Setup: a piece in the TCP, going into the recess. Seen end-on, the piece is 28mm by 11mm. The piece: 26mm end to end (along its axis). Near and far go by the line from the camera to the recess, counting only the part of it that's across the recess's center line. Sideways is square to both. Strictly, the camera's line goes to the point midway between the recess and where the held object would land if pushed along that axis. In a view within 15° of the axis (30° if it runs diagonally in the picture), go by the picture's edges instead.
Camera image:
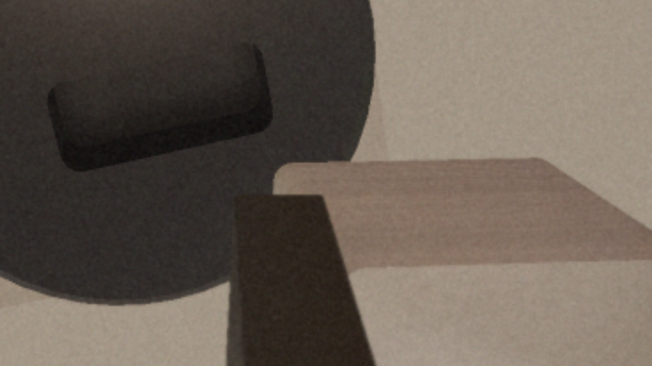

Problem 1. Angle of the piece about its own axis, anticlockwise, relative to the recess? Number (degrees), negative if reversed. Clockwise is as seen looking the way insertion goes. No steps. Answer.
-13

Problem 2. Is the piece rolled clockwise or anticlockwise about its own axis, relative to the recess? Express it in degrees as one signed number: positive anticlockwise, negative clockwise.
-13

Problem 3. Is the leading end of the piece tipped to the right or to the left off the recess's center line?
Left

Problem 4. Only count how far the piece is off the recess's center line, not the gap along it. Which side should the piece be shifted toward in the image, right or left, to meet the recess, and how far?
Left, 21 mm

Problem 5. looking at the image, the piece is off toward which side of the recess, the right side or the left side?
the right side

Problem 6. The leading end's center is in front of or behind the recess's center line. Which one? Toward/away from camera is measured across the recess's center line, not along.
Behind
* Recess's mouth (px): (160, 108)
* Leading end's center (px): (410, 212)
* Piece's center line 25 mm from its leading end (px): (514, 324)
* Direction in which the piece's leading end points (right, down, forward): [-0.07, -0.35, 0.93]
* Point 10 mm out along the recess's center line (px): (163, 128)
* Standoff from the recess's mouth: 40 mm
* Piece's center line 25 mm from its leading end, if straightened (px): (499, 328)
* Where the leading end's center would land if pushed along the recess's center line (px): (331, 109)
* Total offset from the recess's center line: 23 mm
